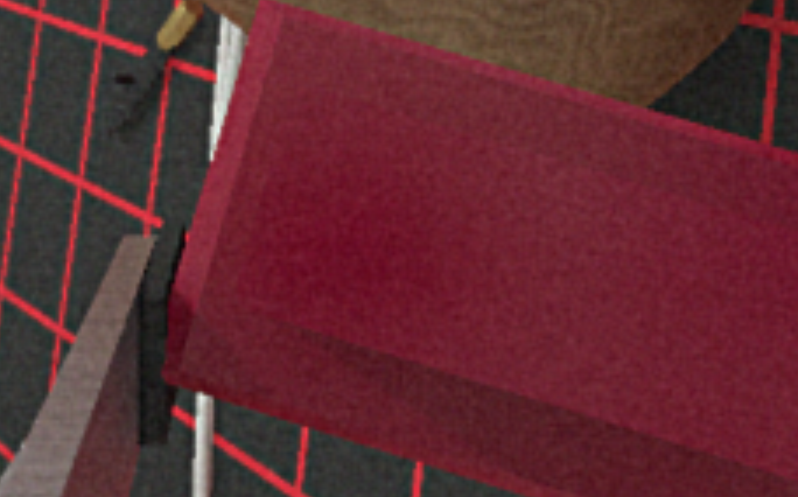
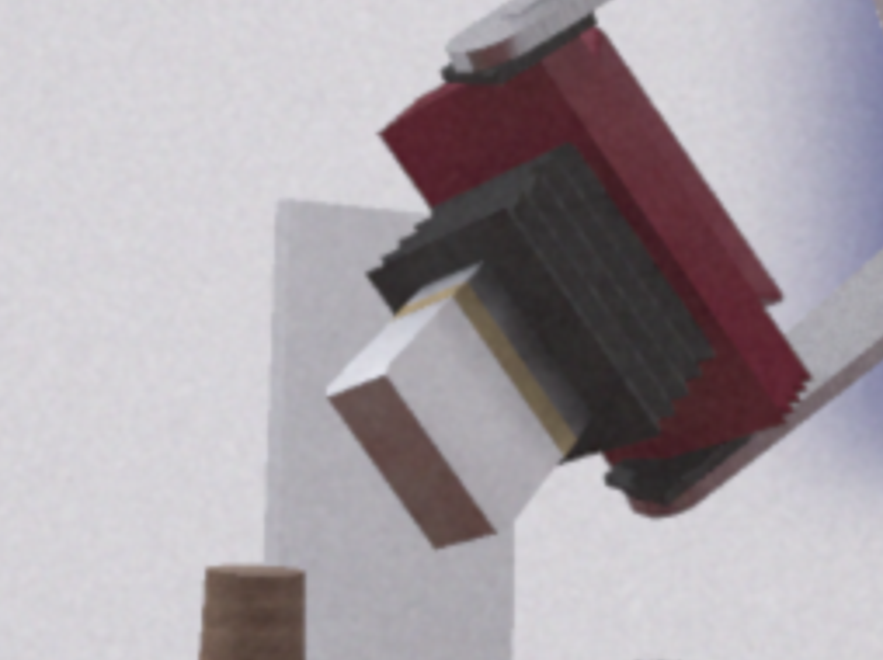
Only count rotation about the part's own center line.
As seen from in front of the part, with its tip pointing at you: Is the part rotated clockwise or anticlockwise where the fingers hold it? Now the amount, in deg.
16° anticlockwise

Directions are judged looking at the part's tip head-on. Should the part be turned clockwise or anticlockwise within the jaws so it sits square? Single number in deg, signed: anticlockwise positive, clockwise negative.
-16

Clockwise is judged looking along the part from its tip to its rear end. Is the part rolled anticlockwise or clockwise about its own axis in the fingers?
Anticlockwise

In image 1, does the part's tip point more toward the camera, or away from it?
Away

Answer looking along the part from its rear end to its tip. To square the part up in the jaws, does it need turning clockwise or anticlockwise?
Anticlockwise
